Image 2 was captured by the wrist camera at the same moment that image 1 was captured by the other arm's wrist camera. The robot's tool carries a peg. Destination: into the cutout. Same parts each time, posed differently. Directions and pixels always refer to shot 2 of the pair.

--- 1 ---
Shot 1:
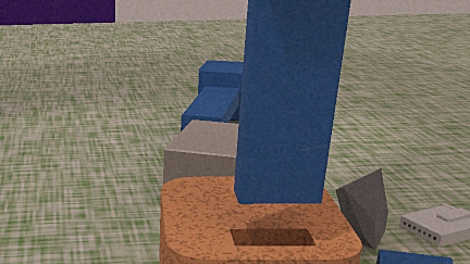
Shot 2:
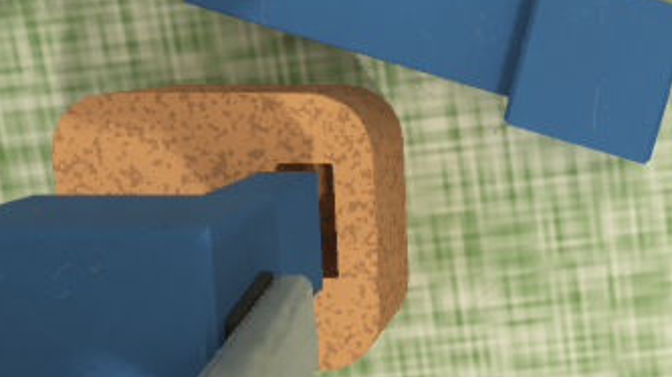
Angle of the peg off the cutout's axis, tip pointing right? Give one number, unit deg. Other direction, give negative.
0

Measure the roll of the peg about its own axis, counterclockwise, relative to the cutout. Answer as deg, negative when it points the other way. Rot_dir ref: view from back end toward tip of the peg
0

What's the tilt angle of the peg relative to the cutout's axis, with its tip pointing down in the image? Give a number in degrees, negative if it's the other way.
0

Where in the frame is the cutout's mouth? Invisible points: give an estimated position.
(307, 221)

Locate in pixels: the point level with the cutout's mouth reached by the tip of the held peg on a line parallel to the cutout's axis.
(306, 221)

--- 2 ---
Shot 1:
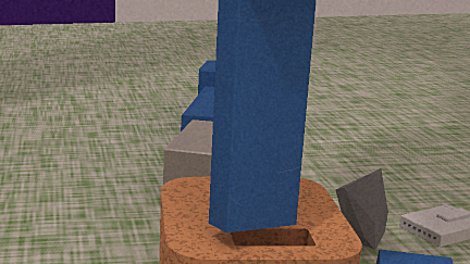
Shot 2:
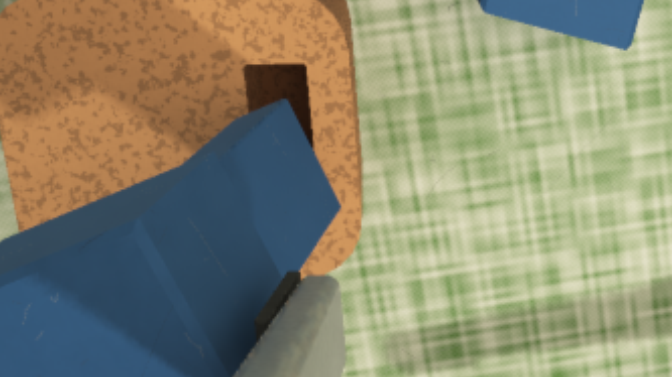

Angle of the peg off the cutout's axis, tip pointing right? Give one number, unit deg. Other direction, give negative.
10

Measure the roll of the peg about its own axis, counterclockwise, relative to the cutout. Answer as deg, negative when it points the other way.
22

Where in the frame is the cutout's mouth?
(281, 125)

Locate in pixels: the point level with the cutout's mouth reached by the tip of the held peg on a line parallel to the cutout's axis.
(289, 158)

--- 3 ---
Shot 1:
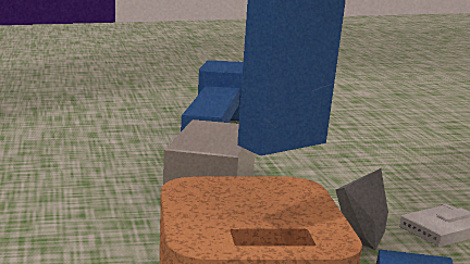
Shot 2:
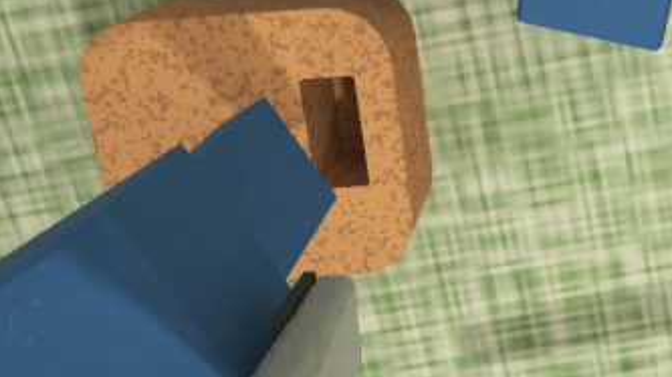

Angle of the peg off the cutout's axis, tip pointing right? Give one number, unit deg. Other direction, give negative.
0

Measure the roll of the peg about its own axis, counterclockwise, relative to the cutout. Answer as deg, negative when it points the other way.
27

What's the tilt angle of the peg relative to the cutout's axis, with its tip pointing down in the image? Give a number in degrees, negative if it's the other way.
0

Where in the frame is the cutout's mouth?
(334, 133)

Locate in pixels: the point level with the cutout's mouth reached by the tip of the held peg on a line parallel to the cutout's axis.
(306, 130)

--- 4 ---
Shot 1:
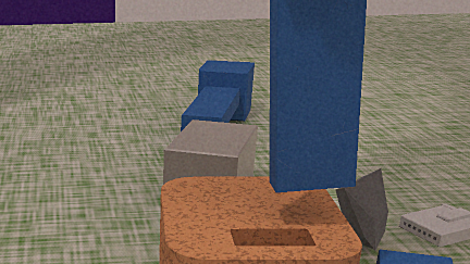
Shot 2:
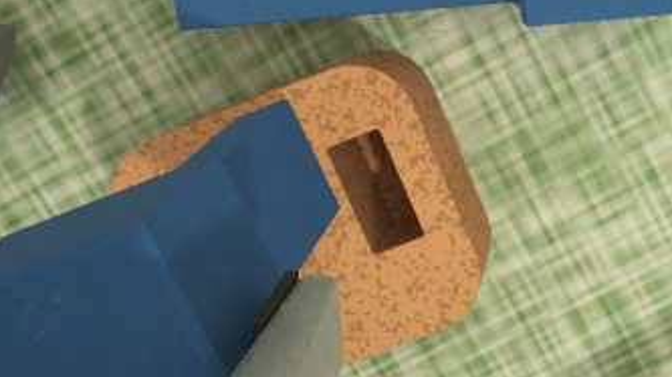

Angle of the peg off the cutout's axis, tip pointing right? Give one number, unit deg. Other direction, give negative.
2

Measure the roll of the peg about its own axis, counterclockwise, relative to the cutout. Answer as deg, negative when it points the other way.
0

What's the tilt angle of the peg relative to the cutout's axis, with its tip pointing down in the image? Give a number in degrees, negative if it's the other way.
-6

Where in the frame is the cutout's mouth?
(376, 192)

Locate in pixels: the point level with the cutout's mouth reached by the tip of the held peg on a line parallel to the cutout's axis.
(301, 154)

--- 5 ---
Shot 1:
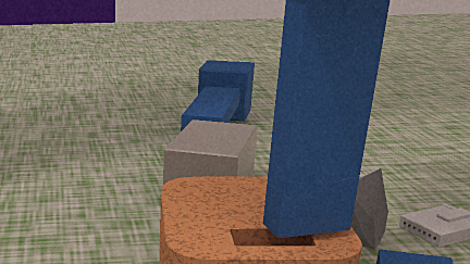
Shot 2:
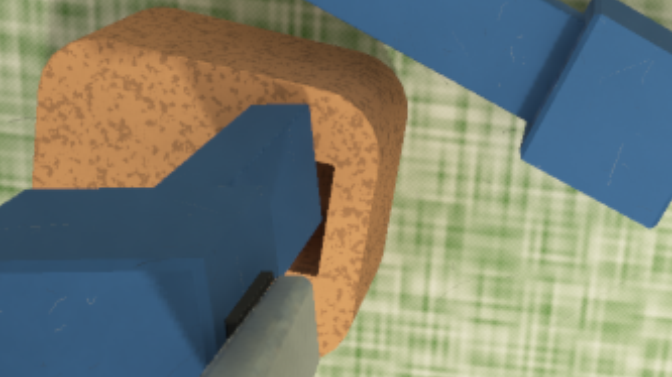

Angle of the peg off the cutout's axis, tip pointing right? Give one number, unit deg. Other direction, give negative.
0

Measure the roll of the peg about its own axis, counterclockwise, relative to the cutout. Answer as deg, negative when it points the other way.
14

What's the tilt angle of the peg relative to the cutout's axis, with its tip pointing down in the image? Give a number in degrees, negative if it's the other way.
0

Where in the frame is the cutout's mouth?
(297, 215)

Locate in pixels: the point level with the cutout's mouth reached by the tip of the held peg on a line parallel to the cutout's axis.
(289, 161)

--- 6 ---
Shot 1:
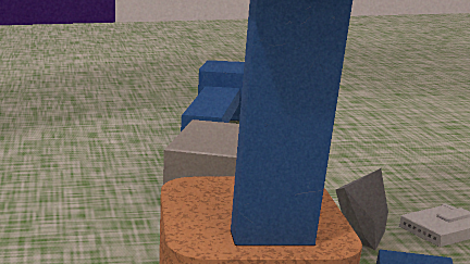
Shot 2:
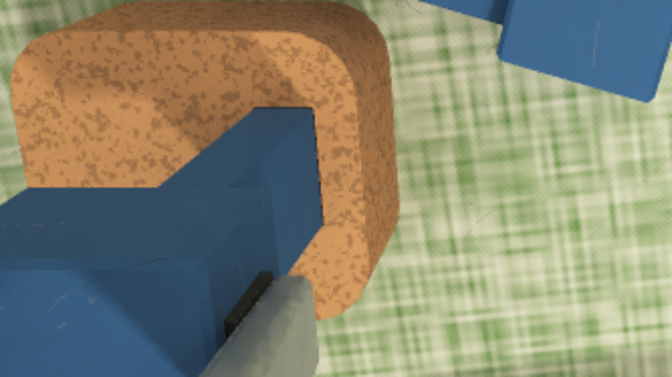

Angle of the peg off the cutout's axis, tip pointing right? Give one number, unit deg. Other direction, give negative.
0

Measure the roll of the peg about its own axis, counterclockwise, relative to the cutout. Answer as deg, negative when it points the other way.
0

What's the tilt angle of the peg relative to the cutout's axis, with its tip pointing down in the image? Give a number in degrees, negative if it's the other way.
0

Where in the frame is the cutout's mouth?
(288, 168)

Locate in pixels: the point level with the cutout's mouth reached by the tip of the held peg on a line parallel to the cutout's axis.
(288, 168)
